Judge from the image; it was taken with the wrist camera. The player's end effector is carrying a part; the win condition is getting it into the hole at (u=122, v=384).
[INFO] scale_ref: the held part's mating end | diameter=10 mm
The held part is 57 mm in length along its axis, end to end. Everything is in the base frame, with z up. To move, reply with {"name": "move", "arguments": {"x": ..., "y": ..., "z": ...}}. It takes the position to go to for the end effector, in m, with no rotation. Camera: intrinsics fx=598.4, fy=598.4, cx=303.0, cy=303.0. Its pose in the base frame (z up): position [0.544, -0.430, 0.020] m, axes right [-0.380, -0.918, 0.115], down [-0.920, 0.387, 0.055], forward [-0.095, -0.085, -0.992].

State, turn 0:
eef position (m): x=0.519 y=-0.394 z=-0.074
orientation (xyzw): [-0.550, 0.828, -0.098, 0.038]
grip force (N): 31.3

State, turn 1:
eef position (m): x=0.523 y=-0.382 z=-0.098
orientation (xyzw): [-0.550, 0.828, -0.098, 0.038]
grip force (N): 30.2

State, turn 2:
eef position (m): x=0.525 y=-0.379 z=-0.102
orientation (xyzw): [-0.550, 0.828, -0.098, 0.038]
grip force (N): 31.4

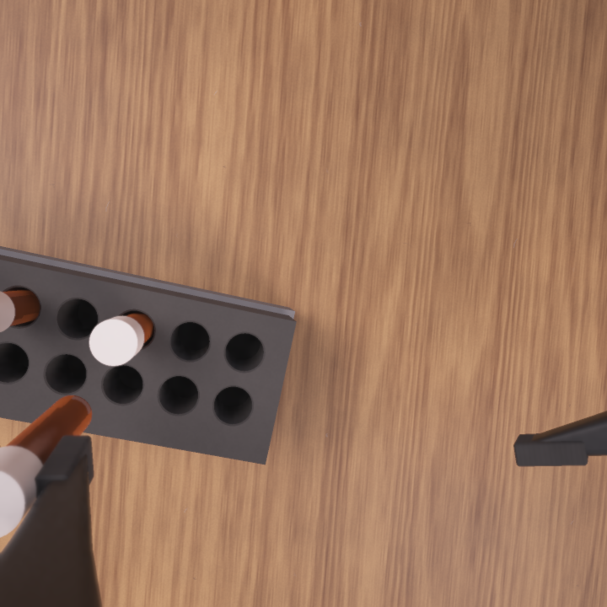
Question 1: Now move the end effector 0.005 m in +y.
{"name": "move", "arguments": {"x": 0.525, "y": -0.374, "z": -0.102}}
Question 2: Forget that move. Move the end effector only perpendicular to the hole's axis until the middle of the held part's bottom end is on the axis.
{"name": "move", "arguments": {"x": 0.523, "y": -0.386, "z": -0.102}}
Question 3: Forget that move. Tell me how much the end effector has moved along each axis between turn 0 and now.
x=0.006 y=0.015 z=-0.028
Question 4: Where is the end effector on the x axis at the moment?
0.525
